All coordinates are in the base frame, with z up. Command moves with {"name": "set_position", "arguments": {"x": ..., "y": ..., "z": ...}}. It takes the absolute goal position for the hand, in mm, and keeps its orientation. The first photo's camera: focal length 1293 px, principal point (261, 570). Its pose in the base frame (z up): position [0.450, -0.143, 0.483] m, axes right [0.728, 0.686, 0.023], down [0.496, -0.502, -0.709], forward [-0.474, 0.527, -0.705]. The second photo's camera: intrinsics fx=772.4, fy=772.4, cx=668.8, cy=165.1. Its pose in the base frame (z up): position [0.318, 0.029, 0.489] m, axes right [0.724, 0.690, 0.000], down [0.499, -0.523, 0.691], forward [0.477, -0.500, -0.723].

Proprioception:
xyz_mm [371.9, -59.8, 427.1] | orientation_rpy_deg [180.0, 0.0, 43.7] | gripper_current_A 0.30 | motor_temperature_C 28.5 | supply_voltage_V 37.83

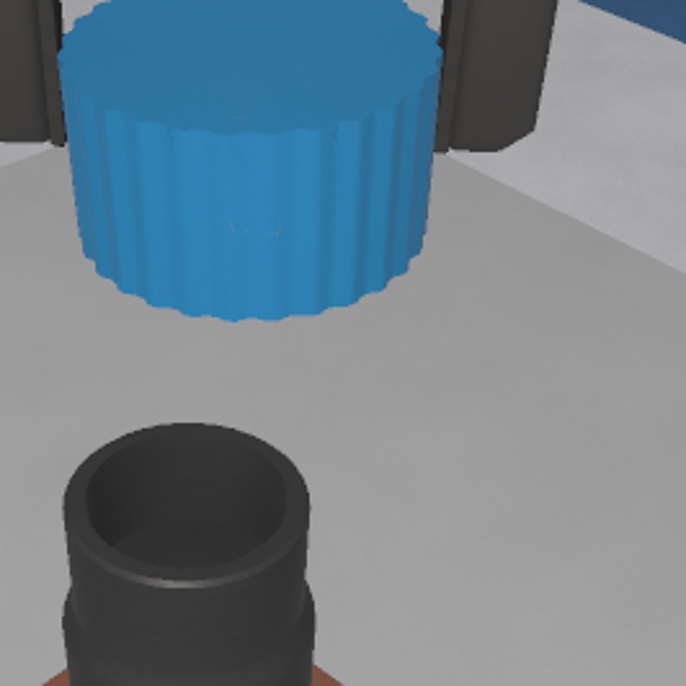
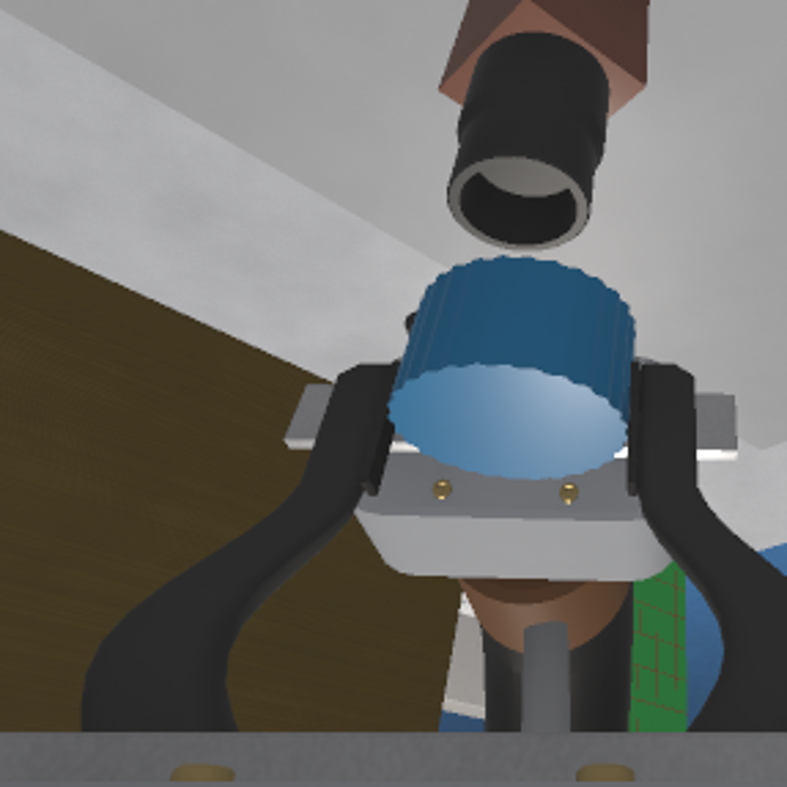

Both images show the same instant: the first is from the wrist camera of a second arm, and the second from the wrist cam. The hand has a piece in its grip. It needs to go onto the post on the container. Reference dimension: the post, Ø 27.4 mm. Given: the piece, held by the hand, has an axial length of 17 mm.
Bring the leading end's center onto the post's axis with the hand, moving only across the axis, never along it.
{"name": "set_position", "arguments": {"x": 371.1, "y": -68.7, "z": 427.1}}
